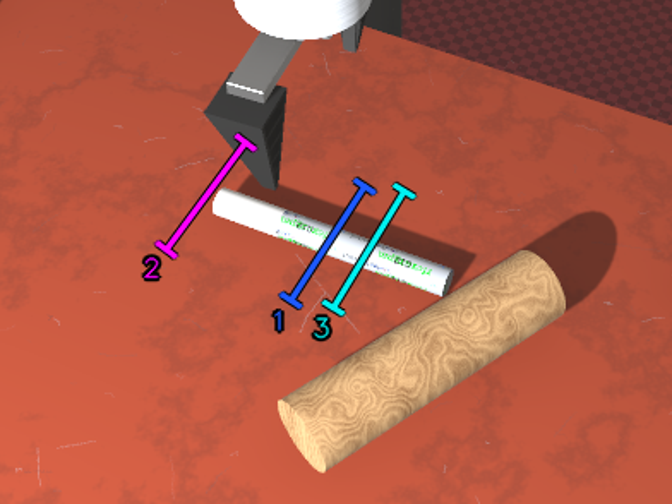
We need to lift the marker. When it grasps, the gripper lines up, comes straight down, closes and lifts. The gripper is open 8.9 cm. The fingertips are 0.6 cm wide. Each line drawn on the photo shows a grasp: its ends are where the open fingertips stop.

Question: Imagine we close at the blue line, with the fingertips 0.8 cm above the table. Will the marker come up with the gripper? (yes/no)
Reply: yes
